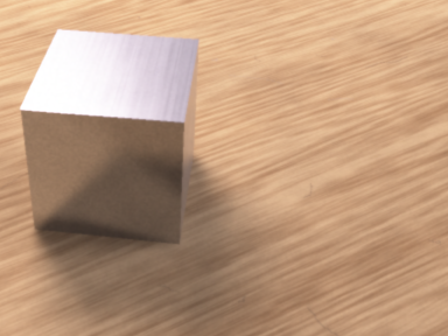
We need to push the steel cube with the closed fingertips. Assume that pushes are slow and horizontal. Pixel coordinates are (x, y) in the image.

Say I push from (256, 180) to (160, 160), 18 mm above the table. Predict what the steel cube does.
It slides along with almost no turn.
